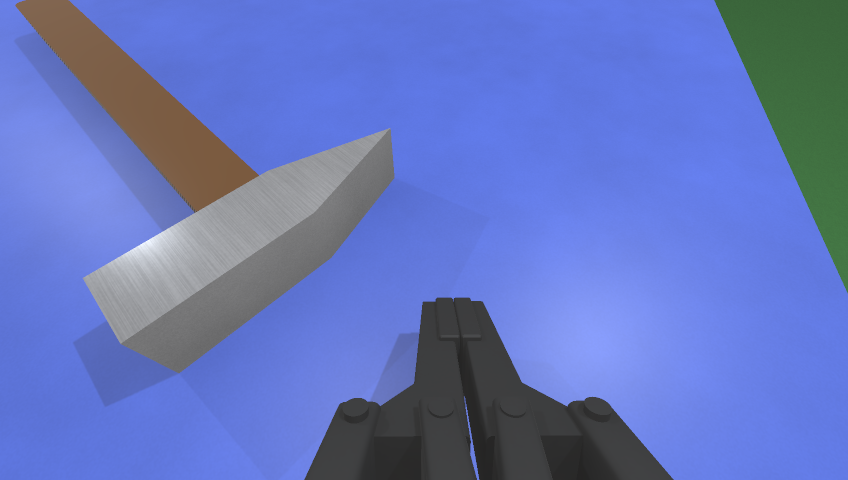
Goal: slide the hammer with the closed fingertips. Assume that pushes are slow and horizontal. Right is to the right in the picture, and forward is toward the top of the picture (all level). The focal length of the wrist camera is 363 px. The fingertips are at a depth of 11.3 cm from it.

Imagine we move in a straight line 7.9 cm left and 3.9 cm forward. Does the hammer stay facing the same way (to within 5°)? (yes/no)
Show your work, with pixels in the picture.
The push goes from (452, 323) to (235, 222).
In the picture, it goes mostly left.
The center of mass is at (235, 217). Projected to the push's height, it's at (240, 224).
The push's line passes through the center of mass.
Pushing left, through the center of mass, slides it with almost no turn.
Answer: yes

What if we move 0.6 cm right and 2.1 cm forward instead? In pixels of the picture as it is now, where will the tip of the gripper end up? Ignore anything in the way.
(466, 266)
